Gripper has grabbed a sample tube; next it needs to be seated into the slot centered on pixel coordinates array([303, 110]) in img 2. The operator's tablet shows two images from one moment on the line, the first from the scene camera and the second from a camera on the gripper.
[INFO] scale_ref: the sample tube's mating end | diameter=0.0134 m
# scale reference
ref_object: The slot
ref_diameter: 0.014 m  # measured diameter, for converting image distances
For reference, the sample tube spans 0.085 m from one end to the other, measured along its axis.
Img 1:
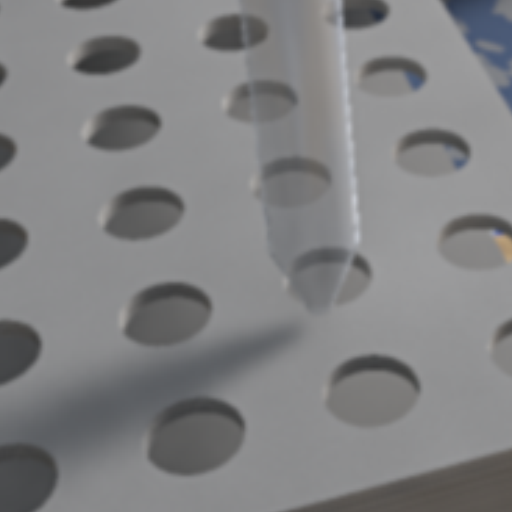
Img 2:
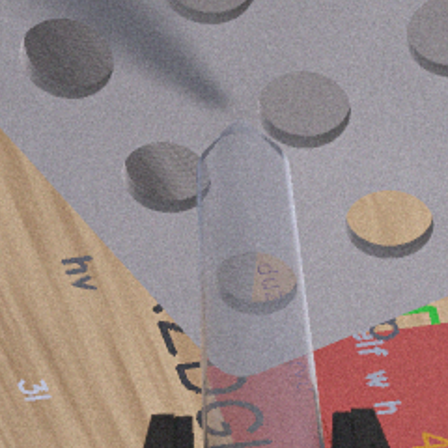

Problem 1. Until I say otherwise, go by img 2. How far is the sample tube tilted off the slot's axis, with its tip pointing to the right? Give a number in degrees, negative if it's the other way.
-7
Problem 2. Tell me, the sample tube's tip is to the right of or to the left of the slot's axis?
left
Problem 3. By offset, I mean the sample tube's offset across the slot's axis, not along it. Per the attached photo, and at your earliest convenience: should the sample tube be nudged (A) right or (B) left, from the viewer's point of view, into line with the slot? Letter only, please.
A
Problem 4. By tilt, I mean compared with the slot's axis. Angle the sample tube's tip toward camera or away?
toward
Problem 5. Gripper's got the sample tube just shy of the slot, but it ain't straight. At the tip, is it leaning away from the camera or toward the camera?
Away
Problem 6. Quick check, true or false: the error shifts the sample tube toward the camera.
False
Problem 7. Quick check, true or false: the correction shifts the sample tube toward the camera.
True
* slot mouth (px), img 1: (327, 276)
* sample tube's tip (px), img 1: (319, 309)
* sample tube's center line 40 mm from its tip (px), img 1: (297, 74)
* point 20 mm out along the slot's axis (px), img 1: (319, 178)
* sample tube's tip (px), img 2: (239, 128)
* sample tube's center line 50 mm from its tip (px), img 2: (256, 348)
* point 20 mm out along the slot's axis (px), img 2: (296, 193)
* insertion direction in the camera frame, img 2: [0.08, -0.63, 0.78]
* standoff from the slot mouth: 2.2 mm
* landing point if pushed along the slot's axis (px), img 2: (241, 119)
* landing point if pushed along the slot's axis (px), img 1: (320, 319)
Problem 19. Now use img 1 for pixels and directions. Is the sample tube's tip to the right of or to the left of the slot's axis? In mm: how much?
left, 1.6 mm
